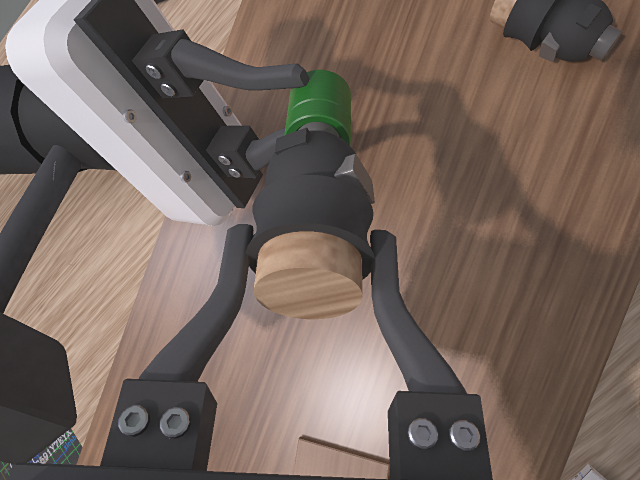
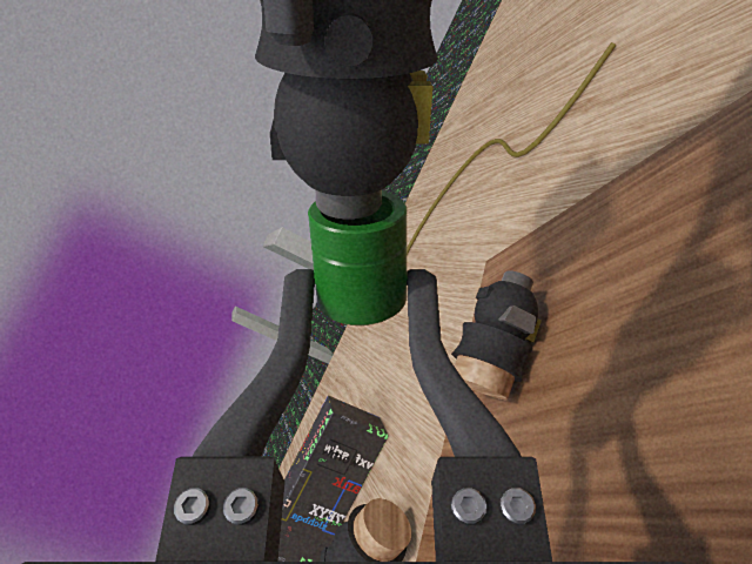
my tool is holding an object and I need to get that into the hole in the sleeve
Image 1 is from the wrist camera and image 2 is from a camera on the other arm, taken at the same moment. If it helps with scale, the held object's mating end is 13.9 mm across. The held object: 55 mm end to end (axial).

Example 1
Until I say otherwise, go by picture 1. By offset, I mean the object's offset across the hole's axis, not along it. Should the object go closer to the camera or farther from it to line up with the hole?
Farther
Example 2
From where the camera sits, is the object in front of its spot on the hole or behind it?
in front
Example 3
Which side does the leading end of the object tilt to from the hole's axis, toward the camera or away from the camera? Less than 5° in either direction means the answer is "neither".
neither
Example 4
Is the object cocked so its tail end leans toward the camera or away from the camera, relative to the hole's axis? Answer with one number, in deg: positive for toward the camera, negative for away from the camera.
-2
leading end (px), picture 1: (317, 138)
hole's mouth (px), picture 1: (317, 142)
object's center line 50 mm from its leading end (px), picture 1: (309, 278)
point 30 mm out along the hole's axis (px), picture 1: (311, 216)
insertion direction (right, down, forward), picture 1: [0.05, -0.80, 0.60]
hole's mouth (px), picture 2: (357, 208)
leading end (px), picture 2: (348, 204)
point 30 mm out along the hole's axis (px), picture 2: (350, 58)
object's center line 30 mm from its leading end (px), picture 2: (347, 55)
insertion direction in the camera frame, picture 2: [0.03, 0.83, 0.55]
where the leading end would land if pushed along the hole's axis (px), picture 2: (348, 206)
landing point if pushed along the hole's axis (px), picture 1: (317, 137)
